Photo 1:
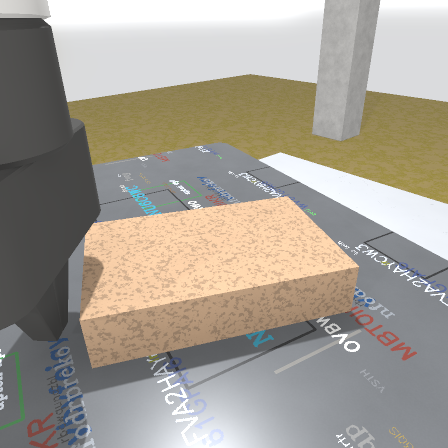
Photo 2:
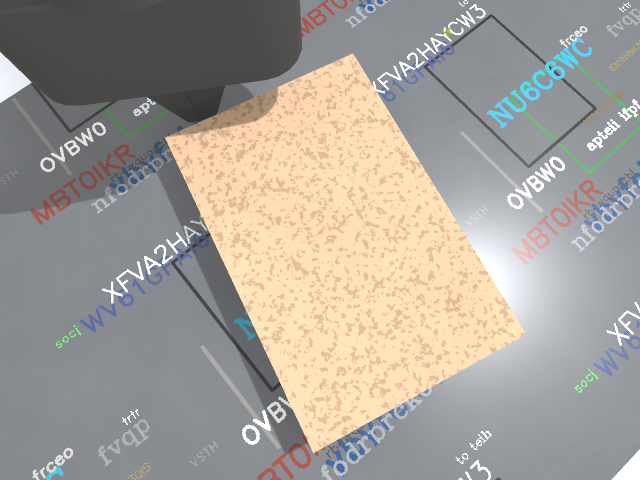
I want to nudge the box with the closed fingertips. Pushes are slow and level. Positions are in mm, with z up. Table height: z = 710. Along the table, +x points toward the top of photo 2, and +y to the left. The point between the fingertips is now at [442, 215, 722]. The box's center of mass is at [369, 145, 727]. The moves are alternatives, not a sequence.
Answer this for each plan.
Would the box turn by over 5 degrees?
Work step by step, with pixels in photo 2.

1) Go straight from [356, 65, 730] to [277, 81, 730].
Center of mass: [334, 239]
Path: [505, 264] to [486, 447]
Looking along the push, its line passes 81 mm left of the center of mass.
Pushing on the left turns it clockwise.
Answer: Yes.

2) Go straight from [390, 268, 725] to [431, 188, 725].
Center of mass: [334, 239]
Path: [85, 200] to [250, 125]
Looking along the push, its line passes 75 mm left of the center of mass.
Pushing on the left turns it clockwise.
Answer: Yes.
